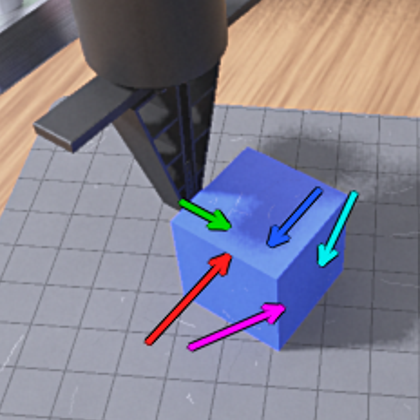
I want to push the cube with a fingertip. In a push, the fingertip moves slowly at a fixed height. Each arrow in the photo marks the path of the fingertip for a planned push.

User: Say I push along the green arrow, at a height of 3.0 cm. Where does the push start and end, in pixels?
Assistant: From (182, 202) to (226, 226)

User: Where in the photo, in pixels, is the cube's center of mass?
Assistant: (263, 247)

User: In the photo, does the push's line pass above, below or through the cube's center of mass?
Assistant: Through it

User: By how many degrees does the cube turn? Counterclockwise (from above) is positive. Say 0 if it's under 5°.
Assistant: 0
